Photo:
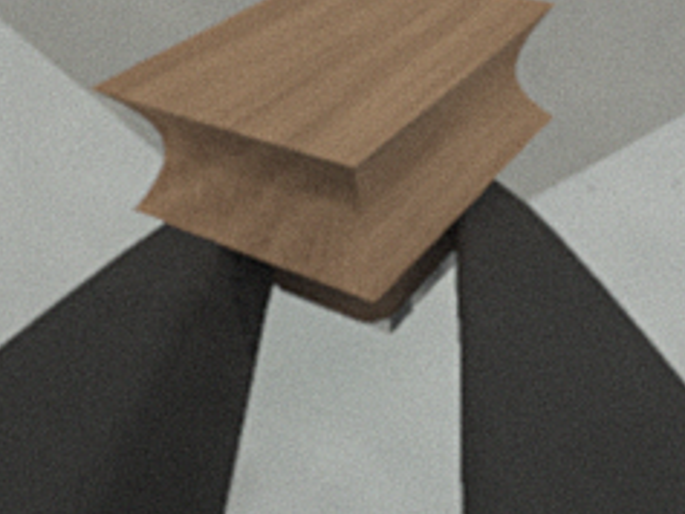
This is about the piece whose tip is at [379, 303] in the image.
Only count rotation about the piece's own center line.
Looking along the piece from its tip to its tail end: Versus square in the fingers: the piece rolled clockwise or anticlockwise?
Anticlockwise

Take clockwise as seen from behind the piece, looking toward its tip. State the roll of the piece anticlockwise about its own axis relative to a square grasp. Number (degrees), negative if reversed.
-31

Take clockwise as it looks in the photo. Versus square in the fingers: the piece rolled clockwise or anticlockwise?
Clockwise

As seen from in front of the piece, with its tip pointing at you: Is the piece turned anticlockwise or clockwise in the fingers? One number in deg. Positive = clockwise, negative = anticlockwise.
-31
